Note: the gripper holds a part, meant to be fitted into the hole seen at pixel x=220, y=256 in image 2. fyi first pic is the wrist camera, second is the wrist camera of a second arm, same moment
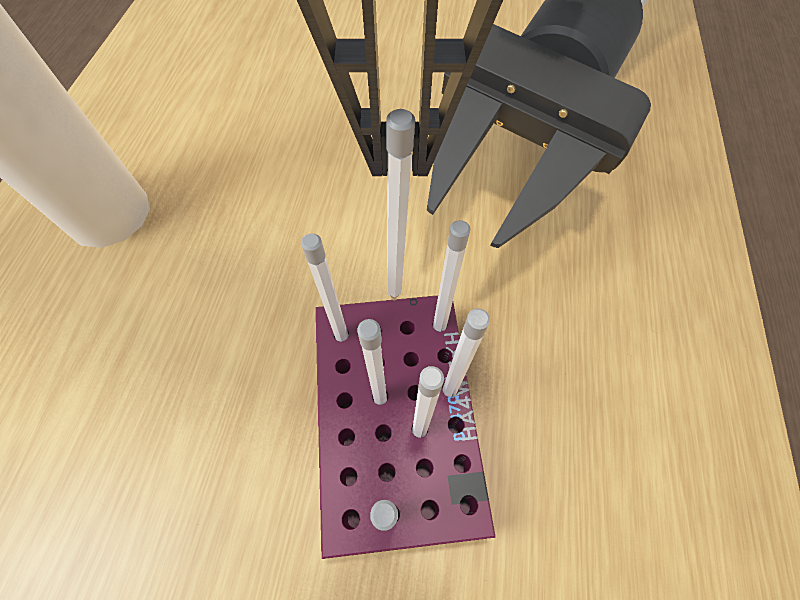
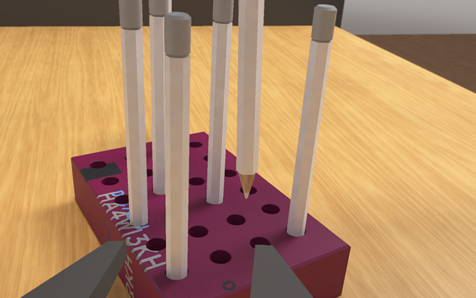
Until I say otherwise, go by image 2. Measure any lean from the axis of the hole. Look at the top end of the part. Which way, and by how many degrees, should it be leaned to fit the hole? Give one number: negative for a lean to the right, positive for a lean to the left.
-2.5°
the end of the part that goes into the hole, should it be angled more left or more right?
left
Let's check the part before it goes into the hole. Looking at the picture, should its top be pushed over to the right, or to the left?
Right
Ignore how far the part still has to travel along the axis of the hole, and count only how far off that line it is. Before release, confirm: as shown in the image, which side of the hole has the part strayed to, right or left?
Right
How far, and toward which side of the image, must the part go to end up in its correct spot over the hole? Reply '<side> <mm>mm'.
left 9mm
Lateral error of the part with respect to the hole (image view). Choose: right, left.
Right
